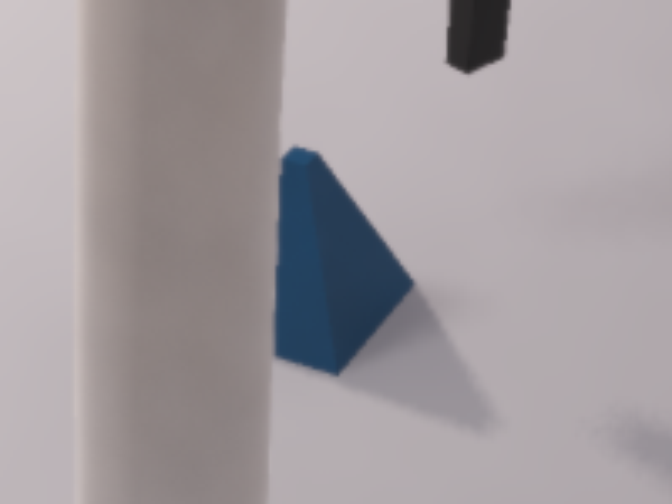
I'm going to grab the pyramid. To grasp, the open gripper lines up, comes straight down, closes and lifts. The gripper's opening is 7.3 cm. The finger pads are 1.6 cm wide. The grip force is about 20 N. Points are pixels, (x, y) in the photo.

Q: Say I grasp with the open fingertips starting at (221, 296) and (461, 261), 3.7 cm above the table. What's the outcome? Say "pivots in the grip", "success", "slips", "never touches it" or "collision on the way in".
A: never touches it
